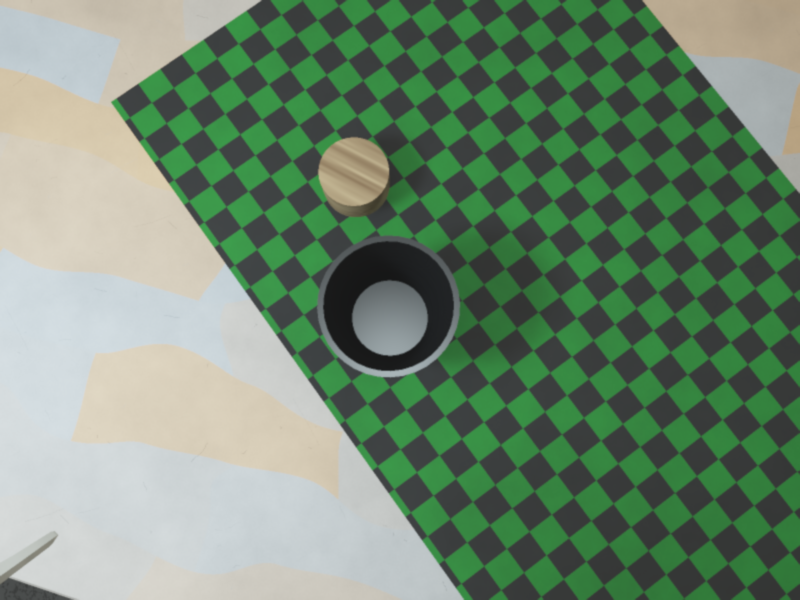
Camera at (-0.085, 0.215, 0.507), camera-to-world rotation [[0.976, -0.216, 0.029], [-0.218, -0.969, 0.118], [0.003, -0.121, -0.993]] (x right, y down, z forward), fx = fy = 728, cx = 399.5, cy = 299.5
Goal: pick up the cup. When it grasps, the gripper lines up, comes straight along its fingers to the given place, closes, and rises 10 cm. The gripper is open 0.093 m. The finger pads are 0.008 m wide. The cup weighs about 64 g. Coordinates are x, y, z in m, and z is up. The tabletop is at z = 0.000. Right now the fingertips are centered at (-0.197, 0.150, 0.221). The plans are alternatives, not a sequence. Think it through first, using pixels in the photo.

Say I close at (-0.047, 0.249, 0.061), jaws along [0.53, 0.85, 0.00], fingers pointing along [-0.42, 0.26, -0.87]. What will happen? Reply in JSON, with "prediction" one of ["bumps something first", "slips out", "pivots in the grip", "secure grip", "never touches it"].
Open fingertips: (421, 393) and (470, 251)
Their height above the table: 0.061 m
Way in: clear.
The fingers overlap it by 0.019 m from their tips.
They meet a corner or a slope.
That's too steep for friction to hold.
Answer: {"prediction": "slips out"}

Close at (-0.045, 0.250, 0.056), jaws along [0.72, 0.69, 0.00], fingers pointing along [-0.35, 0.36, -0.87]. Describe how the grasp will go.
Open fingertips: (406, 383) and (488, 259)
Their height above the table: 0.056 m
Way in: clear.
The fingers overlap it by 0.022 m from their tips.
They only catch its edge, so the first finger pushes it aside.
Answer: A finger catches its edge, and pushes it aside.

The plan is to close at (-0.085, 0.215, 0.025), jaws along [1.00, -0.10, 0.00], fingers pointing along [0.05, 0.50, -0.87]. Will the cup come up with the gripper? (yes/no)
Open fingertips: (327, 398) and (467, 381)
Their height above the table: 0.025 m
Way in: clear.
Between the pads: nothing. They close 0.014 m to the side of it.
Answer: no

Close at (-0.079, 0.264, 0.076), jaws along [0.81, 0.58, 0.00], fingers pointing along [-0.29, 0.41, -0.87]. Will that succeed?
Open fingertips: (336, 364) and (440, 249)
Their height above the table: 0.076 m
Way in: clear.
The fingers overlap it by 0.006 m from their tips.
Width at the pads: 0.083 m
Once gripped, the pads press on it head-on.
Weight: about 64 g
Center of mass: (389, 312)
The pads can hold that.
Answer: Yes

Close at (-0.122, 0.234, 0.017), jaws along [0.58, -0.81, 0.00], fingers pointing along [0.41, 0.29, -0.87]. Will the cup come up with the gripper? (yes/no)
Open fingertips: (286, 327) and (388, 420)
Their height above the table: 0.017 m
Way in: clear.
Between the pads: nothing. They close 0.017 m to the side of it.
Answer: no
